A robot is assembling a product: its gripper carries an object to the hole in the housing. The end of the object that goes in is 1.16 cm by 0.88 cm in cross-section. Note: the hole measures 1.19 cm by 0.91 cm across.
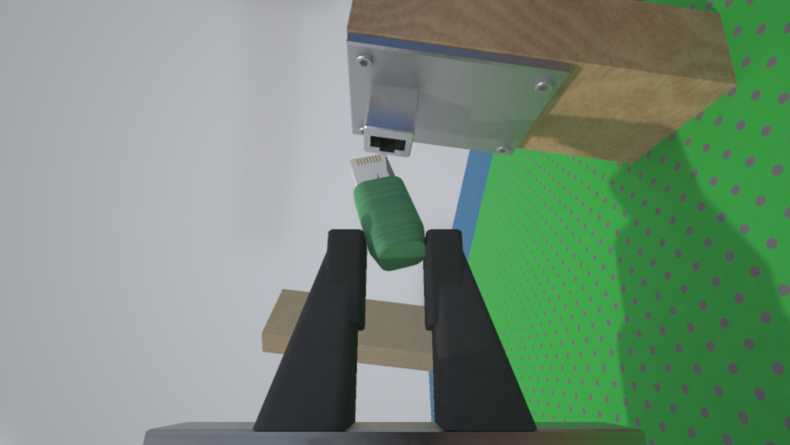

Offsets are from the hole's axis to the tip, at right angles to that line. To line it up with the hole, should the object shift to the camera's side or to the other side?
the other side

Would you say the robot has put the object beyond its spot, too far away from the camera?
No

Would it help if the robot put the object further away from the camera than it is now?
Yes

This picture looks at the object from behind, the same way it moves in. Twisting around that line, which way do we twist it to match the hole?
Clockwise.

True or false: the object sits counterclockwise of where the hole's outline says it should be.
True.

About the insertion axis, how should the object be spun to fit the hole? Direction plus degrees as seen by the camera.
CW 5.2°

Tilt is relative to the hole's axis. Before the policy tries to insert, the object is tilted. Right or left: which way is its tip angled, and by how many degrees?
Left, 17.3 degrees

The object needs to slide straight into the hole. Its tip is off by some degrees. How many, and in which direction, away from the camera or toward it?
29.5 degrees, away from the camera.

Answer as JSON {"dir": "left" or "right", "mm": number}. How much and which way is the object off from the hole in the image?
{"dir": "left", "mm": 5}

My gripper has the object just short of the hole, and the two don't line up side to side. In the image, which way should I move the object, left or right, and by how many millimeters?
Right, 5 mm

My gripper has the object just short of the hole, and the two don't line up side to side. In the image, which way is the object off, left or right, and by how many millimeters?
Left, 5 mm
